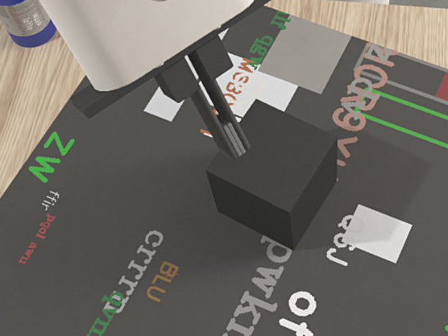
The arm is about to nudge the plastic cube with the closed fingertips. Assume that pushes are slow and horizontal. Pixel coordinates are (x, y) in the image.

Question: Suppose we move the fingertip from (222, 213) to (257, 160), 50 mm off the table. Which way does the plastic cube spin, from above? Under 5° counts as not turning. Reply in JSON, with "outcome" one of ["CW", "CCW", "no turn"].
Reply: {"outcome": "CW"}
